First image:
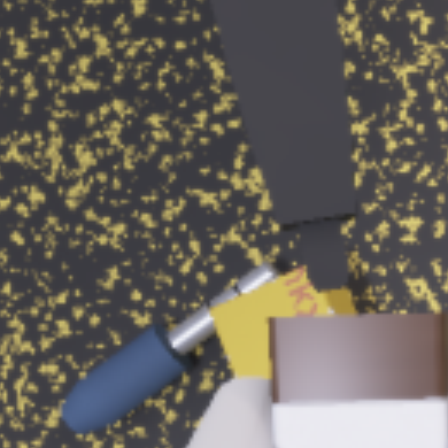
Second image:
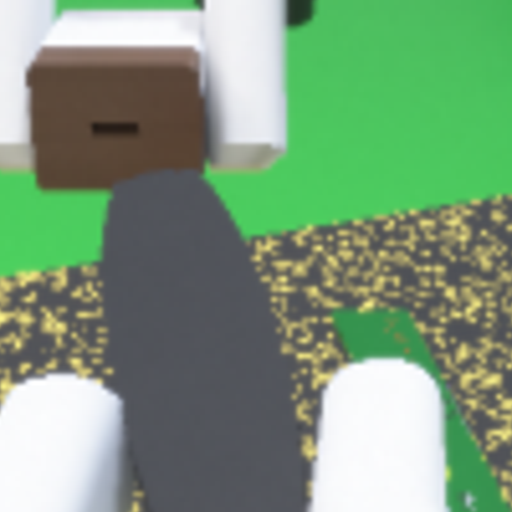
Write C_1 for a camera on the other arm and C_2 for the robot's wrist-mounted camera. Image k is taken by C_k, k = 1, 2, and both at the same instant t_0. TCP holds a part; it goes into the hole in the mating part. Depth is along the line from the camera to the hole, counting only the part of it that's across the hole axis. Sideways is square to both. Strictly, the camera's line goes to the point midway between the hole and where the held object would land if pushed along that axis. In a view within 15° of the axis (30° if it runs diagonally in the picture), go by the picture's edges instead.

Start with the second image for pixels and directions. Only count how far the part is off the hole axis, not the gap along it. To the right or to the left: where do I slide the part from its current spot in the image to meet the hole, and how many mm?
To the left, 4.7 mm

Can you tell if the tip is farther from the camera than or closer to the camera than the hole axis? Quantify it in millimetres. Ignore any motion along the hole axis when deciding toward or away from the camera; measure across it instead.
Farther, 2.1 mm

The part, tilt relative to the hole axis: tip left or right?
Left

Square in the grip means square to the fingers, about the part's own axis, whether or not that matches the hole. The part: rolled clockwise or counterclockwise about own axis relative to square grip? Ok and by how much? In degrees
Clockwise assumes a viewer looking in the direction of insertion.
Hard to tell from this view: probably between 12 degrees clockwise and 17 degrees counterclockwise. I'd look again from closer, or from another side.

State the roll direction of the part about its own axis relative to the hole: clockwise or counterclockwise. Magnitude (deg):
Can't tell exactly from this view: probably between 4 degrees clockwise and 25 degrees counterclockwise. A closer look or another angle would help.
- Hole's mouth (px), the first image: (364, 314)
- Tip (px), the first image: (331, 290)
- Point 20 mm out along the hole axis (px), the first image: (356, 94)
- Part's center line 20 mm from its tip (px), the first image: (291, 81)
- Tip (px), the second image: (154, 174)
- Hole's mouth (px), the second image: (115, 129)
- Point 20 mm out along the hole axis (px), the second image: (89, 194)
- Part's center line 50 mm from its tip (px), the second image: (208, 408)
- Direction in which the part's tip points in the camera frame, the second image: [-0.25, -0.45, 0.86]
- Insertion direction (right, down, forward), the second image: [-0.09, -0.43, 0.90]
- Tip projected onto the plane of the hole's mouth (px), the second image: (156, 166)
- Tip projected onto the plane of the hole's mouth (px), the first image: (332, 315)

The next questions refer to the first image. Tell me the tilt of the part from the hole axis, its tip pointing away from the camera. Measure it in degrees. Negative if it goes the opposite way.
-3

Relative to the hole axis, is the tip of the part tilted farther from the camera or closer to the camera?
Closer
